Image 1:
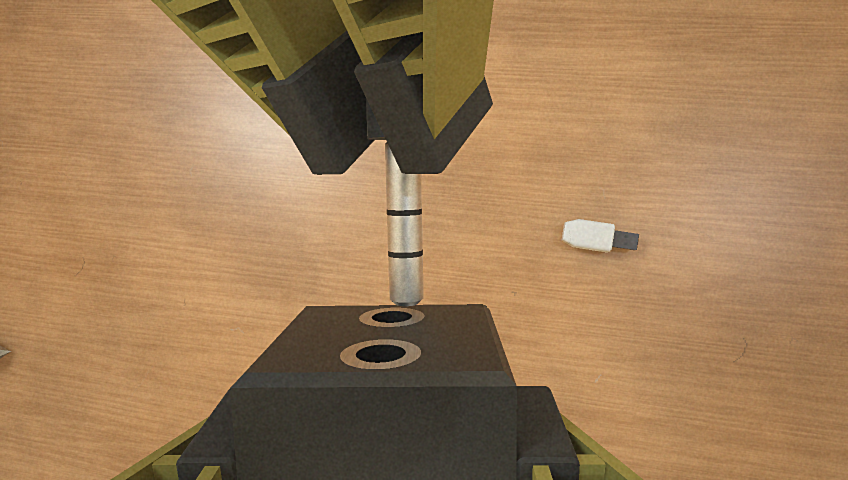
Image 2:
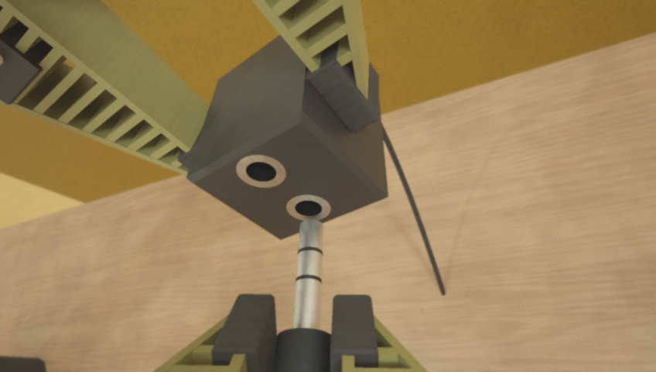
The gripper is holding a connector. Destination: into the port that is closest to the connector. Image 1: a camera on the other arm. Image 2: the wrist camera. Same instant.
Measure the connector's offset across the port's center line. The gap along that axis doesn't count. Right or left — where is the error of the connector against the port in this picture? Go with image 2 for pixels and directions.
Right
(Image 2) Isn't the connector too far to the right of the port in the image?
Yes
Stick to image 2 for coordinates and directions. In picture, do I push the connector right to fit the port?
No
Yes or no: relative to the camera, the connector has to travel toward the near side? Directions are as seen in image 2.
Yes
